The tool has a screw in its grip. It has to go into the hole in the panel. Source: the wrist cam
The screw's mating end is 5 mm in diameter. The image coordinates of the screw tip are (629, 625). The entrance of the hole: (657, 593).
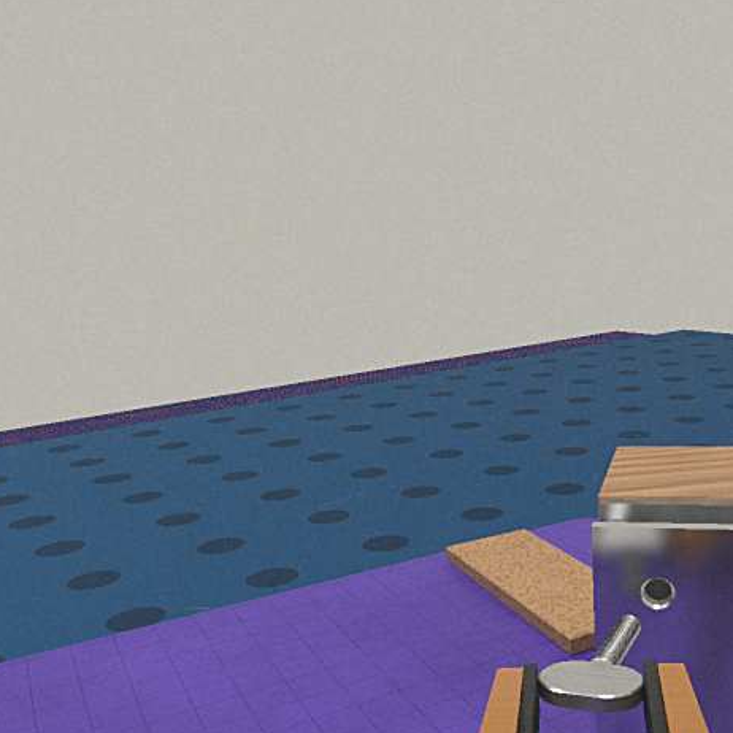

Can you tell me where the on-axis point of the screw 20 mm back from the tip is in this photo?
(603, 665)
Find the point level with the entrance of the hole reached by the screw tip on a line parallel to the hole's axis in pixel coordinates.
(633, 607)
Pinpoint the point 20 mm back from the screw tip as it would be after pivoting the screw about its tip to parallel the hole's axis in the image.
(620, 673)
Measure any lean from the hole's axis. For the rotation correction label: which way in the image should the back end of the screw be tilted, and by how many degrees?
Right, 9°
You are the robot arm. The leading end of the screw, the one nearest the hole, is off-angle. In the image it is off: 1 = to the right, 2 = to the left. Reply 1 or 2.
1
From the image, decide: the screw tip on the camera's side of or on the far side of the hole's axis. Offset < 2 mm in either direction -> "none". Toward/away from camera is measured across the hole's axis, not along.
Far side
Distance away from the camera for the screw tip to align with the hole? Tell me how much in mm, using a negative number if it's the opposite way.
-4.1
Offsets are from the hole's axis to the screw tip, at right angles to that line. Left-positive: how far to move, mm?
-4.6 mm
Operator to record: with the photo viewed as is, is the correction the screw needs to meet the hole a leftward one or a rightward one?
Rightward
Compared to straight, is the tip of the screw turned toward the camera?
No
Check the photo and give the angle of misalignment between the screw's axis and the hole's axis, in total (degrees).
10
